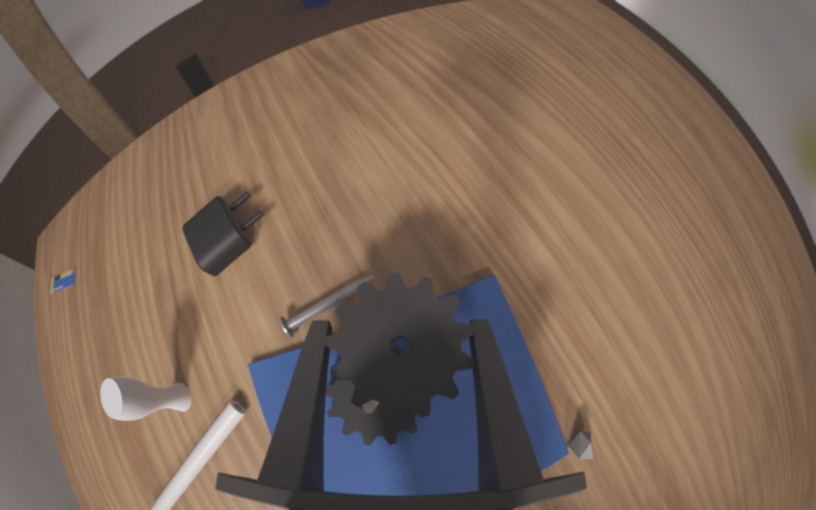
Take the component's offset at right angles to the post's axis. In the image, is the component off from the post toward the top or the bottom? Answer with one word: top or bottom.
top
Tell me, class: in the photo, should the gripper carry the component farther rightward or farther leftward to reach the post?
It should carry it farther leftward.
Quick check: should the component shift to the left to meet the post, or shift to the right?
It should shift to the left.
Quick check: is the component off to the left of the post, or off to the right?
It's off to the right.
